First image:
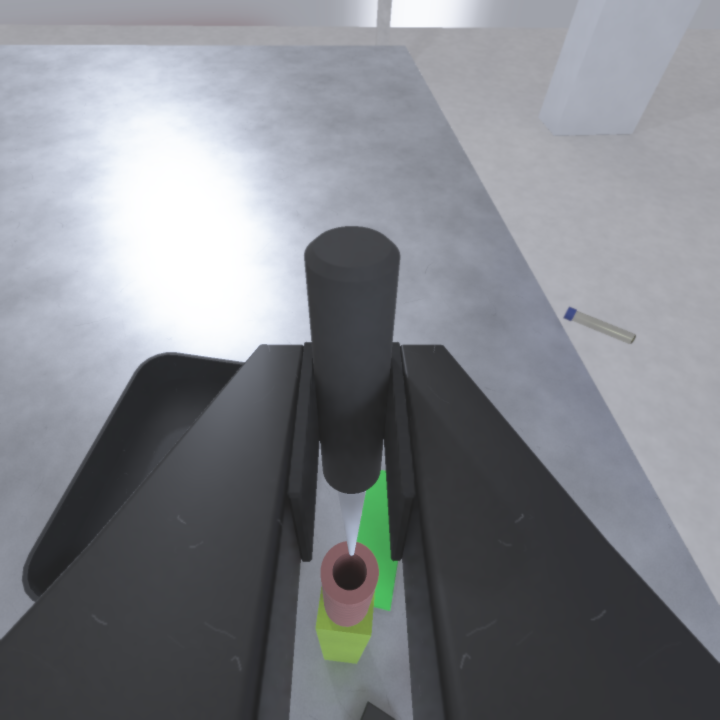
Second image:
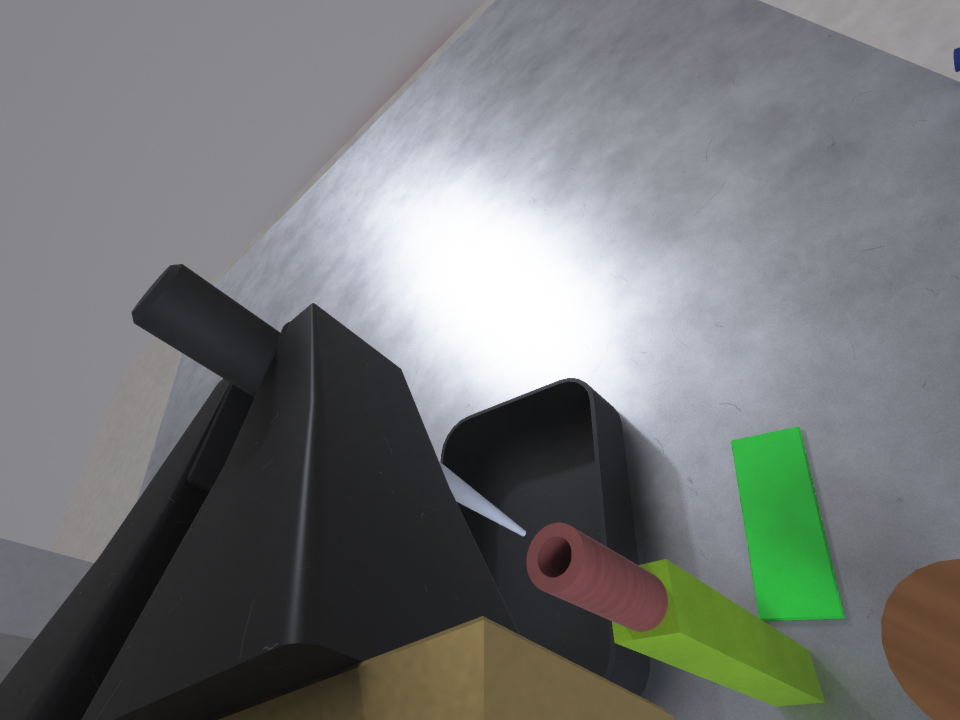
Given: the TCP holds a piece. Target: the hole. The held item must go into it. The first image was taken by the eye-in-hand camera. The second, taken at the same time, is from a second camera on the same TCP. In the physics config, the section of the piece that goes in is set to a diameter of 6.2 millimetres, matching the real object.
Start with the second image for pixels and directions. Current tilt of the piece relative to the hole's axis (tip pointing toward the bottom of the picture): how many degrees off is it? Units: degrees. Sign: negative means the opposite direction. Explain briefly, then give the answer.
Tip at (523, 533)
50 mm back along its center line: (331, 407)
If it were straight, that would be at (331, 432)
The difference has a component of 23.5 px toward the top of the picture
At about 6.51 px/mm, that's 23.5 / 6.51 = 3.6 mm
Its tail end leans asin(3.6 / 50) = 4° that way, so its tip points toward the bottom of the picture
Answer: 4
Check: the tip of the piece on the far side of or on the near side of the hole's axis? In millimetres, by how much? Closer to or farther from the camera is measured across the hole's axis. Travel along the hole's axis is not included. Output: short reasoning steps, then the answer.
The second image: tip at (523, 533), hole at (554, 556)
The first image: tip at (351, 552), hole at (349, 571)
Let g be the gap along the axis, d the offset away from the second image's camera, and s the offset downward in the second image
s ≈ -1.3 mm
In the second image it looks 7.4 mm out along the axis: 0.6 g + 0.8 d + 0.01 s = 7.4
In the first image it looks 0.0 mm across the axis (right is positive): -0.82 d - 0.57 s = 0.0
Solving: g = 11.2 mm, d = 0.9 mm
Answer: 0.9 mm to the far side
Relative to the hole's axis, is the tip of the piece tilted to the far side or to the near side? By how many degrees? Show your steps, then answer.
If it were straight, the piece would be seen about 41° from end-on
It's seen about 46° from end-on
Its tail end leans 46 - 41 = 5° to the far side, so its tip points to the near side
Answer: 5° to the near side
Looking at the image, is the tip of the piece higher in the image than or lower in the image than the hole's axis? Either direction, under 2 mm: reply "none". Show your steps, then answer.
Tip at (523, 533), hole at (554, 556)
Gap along the axis ≈ 11.0 mm
Pushed straight in, it lands at (553, 549)
Its miss has a component of 6.4 px toward the top of the picture
Scale that way ≈ 4.79 px/mm
Offset = 6.4 / 4.79 = 1.3 mm
Answer: none
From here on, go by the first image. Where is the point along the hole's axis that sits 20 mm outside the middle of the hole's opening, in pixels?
(351, 549)
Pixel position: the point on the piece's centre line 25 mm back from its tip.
(351, 502)
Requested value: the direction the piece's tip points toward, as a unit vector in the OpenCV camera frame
[-0.01, 0.70, 0.71]
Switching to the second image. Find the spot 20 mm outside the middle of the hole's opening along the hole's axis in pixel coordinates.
(496, 527)
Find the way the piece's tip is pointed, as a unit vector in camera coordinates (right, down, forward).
[0.66, 0.56, 0.50]
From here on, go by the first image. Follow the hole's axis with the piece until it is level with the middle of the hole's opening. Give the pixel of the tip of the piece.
(350, 564)
